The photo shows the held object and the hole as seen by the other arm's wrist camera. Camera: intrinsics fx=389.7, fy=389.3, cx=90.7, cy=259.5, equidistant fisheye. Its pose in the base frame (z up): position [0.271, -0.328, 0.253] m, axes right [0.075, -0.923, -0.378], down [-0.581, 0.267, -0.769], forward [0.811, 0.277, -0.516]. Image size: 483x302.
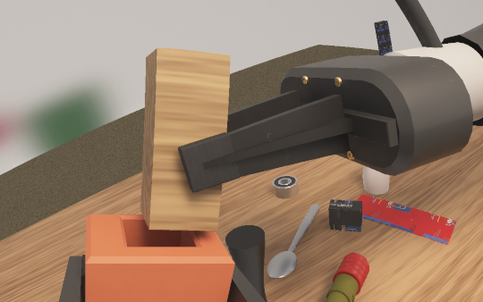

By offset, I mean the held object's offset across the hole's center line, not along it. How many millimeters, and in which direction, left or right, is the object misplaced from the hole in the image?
9.2 mm, right
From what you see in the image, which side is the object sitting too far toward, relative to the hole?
The right
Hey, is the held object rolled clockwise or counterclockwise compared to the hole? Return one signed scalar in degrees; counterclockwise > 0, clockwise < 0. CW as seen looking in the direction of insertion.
0
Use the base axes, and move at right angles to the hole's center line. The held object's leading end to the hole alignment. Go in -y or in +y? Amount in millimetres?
+y, 8.7 mm
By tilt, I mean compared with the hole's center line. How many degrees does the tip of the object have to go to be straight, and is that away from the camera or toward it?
7°, away from the camera
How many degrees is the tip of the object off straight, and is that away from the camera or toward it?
7°, toward the camera
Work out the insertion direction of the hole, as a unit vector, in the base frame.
[-0.11, 0.37, -0.92]
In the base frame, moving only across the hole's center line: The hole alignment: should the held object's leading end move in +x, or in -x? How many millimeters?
-x, 1.2 mm
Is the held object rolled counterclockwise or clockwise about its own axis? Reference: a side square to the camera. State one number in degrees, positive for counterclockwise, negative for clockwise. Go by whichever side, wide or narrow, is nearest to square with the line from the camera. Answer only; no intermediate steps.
13
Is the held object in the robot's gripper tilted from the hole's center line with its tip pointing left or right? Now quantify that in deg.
Right, 1 degree
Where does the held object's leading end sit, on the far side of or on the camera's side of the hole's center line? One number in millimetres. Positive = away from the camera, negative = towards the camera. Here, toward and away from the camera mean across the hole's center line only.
2.5
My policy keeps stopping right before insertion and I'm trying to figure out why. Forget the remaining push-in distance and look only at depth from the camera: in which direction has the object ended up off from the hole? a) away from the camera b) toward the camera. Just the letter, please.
a
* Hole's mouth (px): (157, 230)
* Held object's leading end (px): (176, 220)
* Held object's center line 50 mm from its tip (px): (182, 124)
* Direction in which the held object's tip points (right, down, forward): [-0.01, 0.92, 0.38]
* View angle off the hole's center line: 65 degrees
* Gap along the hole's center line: 5.1 mm
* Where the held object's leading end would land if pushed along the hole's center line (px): (175, 229)
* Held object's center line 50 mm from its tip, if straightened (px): (184, 125)
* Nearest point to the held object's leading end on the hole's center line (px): (158, 221)
